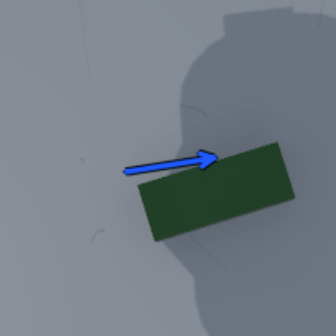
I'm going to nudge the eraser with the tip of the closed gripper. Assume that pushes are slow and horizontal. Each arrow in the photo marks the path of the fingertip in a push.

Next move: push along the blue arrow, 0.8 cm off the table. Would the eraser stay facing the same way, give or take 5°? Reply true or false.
true
